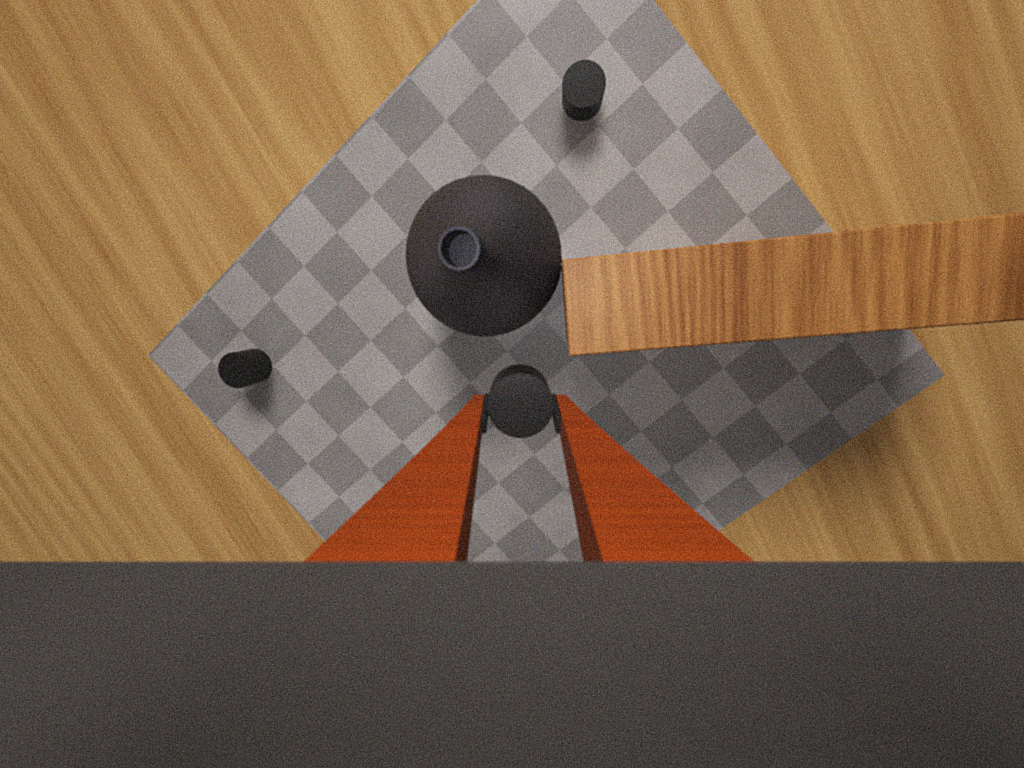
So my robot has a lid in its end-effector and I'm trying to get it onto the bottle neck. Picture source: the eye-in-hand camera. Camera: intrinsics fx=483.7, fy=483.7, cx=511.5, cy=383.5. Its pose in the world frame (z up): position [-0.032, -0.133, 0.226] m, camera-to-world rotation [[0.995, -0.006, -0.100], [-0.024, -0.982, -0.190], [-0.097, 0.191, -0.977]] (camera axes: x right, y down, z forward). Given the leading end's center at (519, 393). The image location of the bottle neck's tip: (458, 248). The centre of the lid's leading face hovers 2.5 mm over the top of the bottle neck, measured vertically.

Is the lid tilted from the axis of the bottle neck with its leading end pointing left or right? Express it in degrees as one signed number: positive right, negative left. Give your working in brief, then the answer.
Leading end at (519, 393)
10 mm back along its center line: (520, 400)
If it were straight, that would be at (516, 400)
The difference has a component of 3.6 px right
At about 3.71 px/mm, that's 3.6 / 3.71 = 1.0 mm
Its back end leans asin(1.0 / 10) = 6° that way, so its leading end points left
So: -6
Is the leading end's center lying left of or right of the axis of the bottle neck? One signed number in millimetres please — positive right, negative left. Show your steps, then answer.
Leading end at (519, 393), bottle neck at (458, 248)
Gap along the axis ≈ 2.5 mm
Pushed straight on, it lands at (520, 391)
Its miss has a component of 60.4 px right
Scale that way ≈ 3.44 px/mm
Offset = 60.4 / 3.44 = 17.6 mm
So: 17.6
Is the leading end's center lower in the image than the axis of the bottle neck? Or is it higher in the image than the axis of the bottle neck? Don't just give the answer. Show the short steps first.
Leading end at (519, 393), bottle neck at (458, 248)
Gap along the axis ≈ 2.5 mm
Pushed straight on, it lands at (520, 391)
Its miss has a component of 142.3 px down in the image
Scale that way ≈ 3.5 px/mm
Offset = 142.3 / 3.5 = 40.7 mm
So: lower
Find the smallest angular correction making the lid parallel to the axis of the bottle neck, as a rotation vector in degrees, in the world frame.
[0, -6, 0]
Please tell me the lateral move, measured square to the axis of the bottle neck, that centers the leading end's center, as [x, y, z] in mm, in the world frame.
[-16.5, 41.1, 0.0]
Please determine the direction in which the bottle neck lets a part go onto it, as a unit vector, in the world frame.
[0.00, 0.00, -1.00]
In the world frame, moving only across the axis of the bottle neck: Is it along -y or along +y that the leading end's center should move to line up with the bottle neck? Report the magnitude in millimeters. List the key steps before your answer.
Move right ≈ -17.5 mm, along [1.00, -0.02, 0.00]
Move down in the image ≈ -40.7 mm, along [-0.02, -1.00, 0.00]
y: -17.5 × -0.02 + -40.7 × -1.0 = 41.1 mm
So: 41.1 mm +y
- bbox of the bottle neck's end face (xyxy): [437, 225, 480, 271]
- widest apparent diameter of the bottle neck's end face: 46 px
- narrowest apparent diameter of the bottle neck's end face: 43 px
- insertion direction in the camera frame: [0.10, -0.19, 0.98]
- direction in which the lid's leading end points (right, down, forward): [0.00, -0.19, 0.98]
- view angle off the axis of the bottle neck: 12°
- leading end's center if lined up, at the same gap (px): (456, 247)
